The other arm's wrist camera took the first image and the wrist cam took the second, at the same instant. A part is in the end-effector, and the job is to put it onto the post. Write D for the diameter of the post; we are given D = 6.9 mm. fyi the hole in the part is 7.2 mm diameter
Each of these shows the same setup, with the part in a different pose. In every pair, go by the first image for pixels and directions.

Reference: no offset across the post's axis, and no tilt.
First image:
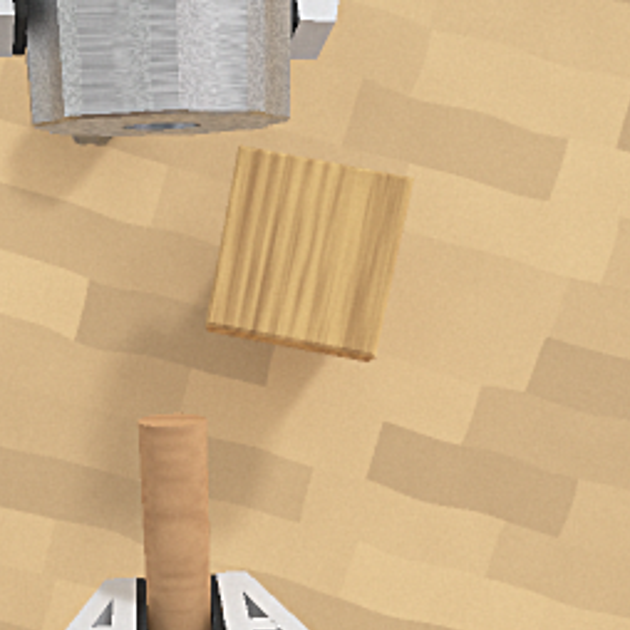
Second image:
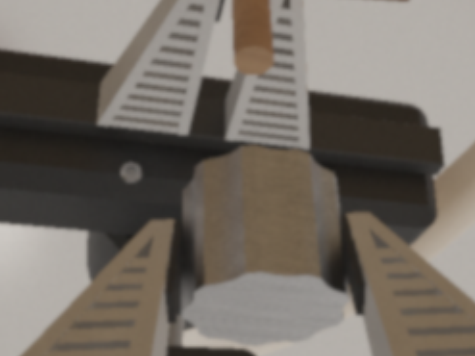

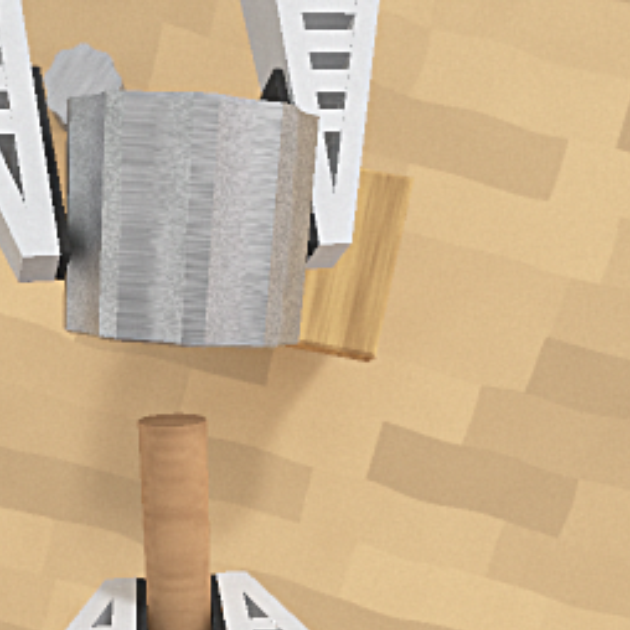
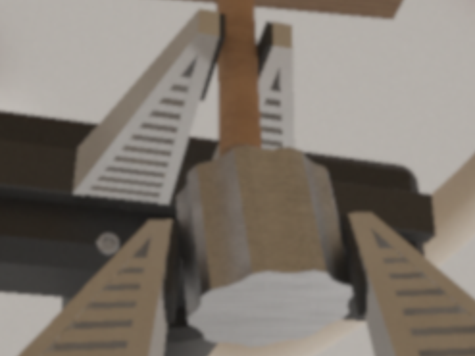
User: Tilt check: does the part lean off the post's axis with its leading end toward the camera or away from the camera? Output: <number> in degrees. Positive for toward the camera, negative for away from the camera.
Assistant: 2
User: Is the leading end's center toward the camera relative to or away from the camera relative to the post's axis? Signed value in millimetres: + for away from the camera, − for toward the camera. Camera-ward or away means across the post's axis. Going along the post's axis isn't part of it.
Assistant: 2.0

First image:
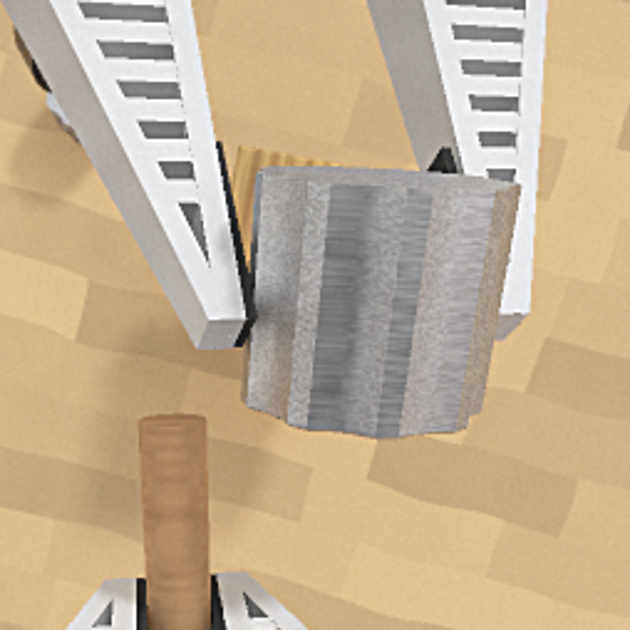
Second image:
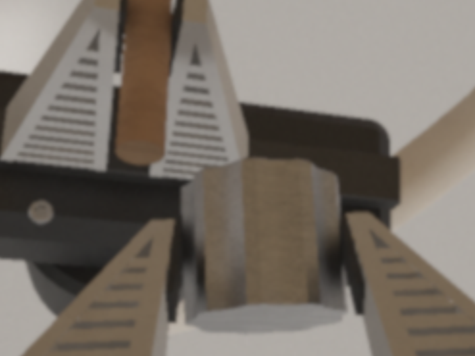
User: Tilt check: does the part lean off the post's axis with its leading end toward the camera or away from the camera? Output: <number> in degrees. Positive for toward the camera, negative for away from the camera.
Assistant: -6
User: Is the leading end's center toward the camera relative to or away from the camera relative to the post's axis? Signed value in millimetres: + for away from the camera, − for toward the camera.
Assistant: -1.2

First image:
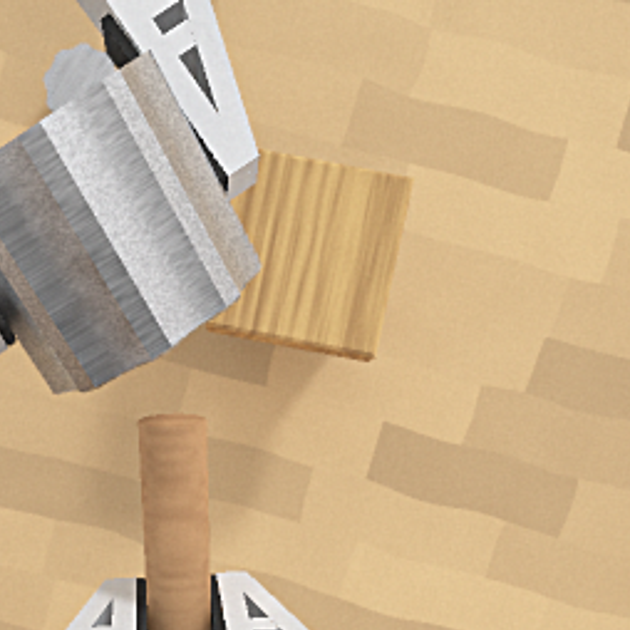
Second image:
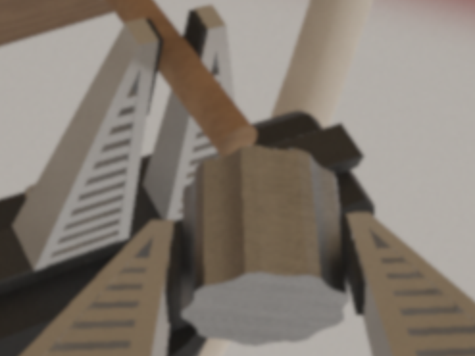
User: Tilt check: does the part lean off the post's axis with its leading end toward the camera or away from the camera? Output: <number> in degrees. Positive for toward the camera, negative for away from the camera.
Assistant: -8
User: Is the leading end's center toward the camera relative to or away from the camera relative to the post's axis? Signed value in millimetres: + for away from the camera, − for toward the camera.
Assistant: -1.2
